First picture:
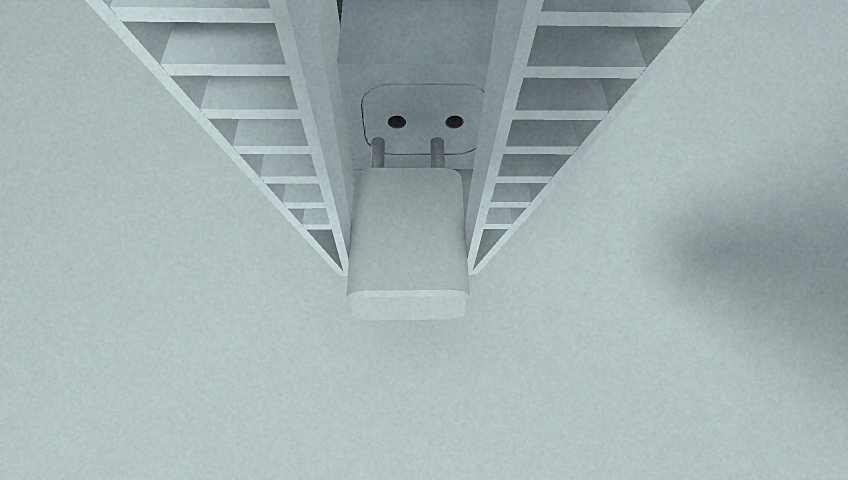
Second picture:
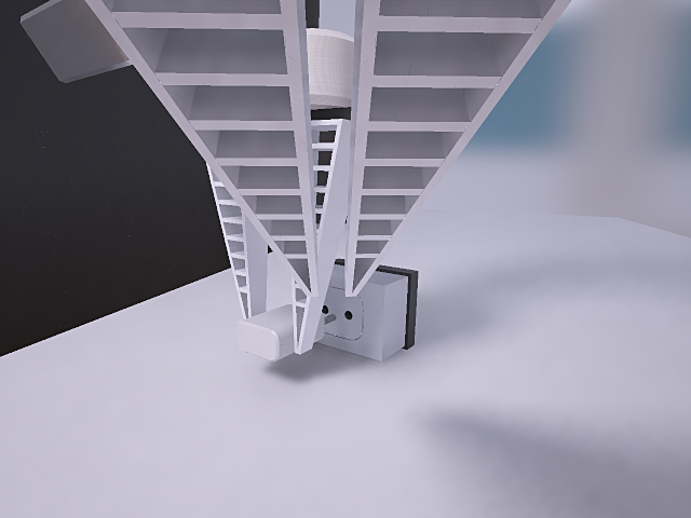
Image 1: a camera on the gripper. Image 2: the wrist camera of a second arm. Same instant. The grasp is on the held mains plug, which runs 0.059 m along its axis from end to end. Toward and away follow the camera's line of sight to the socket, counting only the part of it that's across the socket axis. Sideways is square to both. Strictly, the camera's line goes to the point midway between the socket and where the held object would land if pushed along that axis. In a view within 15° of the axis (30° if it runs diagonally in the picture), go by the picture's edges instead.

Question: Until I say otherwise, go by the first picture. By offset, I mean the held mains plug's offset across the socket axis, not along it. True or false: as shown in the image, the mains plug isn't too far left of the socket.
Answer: False
